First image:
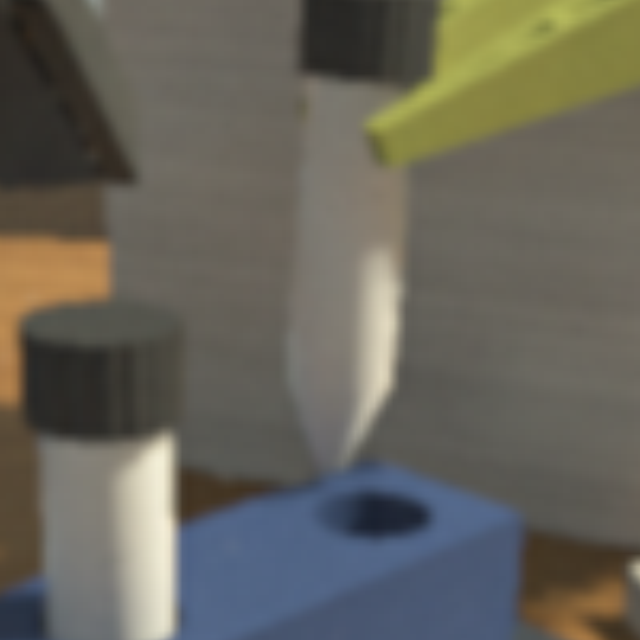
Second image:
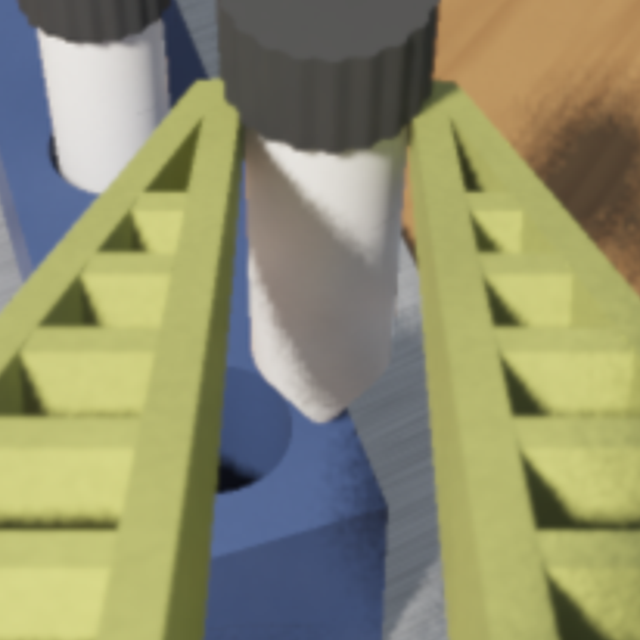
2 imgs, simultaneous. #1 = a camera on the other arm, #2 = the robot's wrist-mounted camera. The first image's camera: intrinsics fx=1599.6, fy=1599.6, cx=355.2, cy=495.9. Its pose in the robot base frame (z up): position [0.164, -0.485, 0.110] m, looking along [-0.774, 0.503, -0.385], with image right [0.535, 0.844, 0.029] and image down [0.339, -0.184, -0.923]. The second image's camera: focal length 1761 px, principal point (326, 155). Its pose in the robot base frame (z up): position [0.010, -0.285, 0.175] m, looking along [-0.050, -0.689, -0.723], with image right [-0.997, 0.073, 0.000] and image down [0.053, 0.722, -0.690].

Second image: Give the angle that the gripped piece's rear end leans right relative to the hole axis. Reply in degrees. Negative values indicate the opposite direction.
0.4
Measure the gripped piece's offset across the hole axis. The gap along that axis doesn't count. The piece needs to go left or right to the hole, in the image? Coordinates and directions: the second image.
Left
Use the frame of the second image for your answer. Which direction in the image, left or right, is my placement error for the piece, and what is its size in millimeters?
Right, 10 mm
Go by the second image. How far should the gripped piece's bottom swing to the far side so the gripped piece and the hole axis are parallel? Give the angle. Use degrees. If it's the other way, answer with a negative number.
-4.3
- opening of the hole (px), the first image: (372, 514)
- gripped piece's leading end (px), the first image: (330, 466)
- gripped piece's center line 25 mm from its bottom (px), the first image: (347, 273)
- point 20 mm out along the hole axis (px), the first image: (377, 358)
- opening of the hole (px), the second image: (215, 427)
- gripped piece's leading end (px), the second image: (321, 407)
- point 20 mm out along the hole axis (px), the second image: (205, 298)
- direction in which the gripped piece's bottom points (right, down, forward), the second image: [-0.01, 0.63, 0.77]
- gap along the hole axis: 3 mm
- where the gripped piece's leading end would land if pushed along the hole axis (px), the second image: (321, 423)
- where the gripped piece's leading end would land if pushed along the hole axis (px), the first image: (329, 485)
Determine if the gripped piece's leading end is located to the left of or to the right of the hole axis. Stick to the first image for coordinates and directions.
left
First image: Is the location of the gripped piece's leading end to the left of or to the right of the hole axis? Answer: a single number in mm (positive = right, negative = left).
-5
